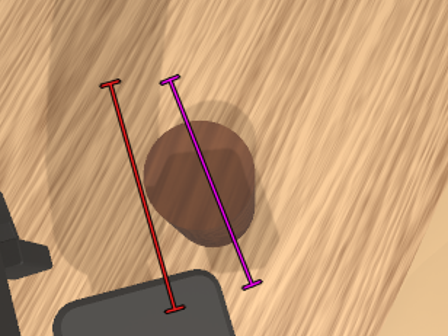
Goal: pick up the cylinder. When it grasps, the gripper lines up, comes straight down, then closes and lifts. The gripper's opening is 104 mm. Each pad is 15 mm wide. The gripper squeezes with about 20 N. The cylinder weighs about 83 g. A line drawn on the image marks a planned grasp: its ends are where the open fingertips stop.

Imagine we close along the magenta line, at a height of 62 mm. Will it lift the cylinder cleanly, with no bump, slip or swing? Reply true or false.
true
